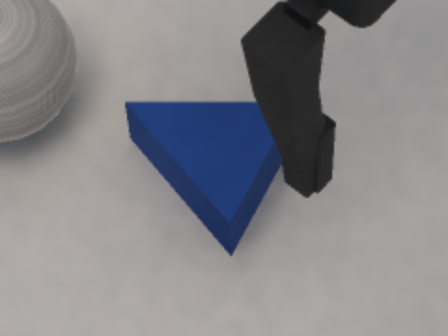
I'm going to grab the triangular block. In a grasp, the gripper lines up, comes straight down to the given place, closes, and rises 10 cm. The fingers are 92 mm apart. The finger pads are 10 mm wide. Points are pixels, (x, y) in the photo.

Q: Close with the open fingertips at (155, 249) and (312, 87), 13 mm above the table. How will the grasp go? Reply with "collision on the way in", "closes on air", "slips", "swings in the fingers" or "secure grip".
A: secure grip
